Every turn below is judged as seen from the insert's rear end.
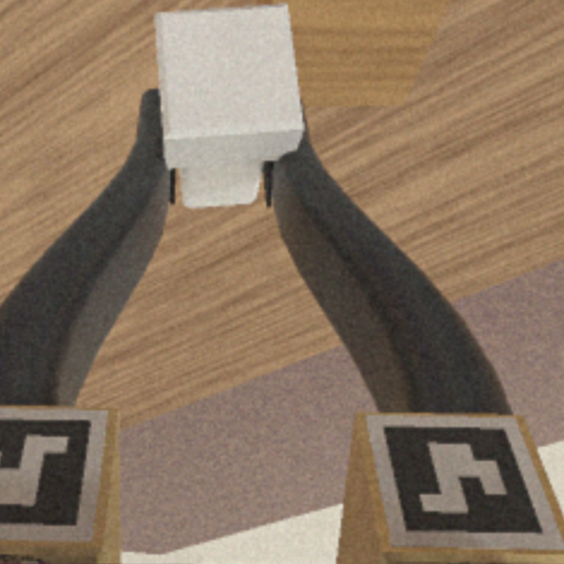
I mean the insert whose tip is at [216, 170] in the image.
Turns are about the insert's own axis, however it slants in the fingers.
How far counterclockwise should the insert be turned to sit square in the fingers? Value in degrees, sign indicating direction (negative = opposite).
-6
